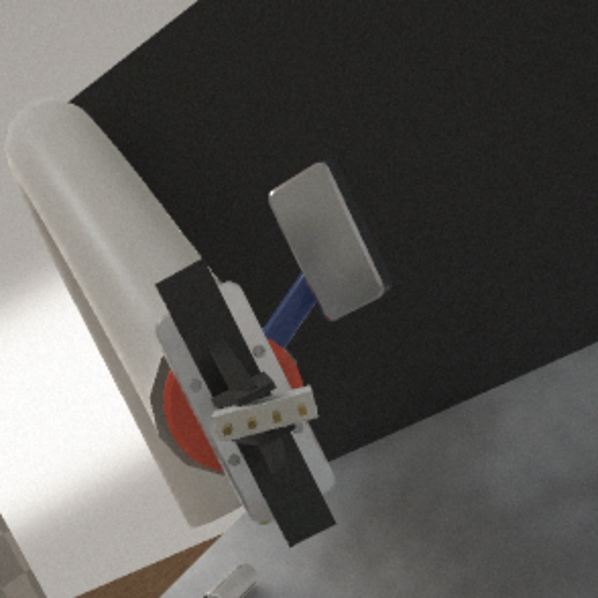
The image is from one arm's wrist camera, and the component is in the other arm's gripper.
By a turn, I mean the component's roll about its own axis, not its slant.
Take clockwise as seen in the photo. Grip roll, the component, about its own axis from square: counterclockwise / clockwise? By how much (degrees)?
12° clockwise
